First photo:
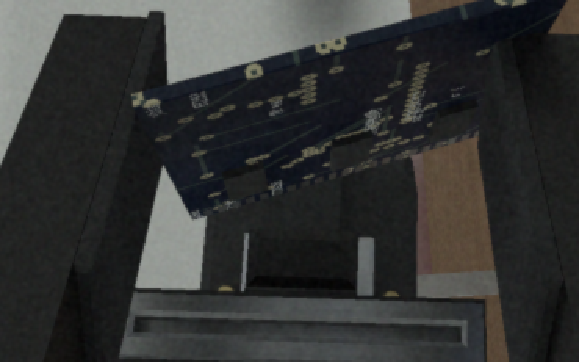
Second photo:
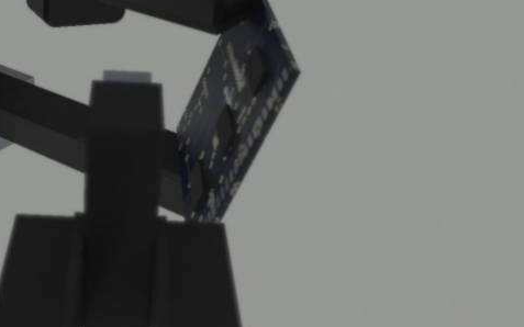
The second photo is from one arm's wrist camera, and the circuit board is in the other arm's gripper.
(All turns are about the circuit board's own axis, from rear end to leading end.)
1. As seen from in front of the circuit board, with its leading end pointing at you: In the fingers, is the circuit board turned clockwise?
yes
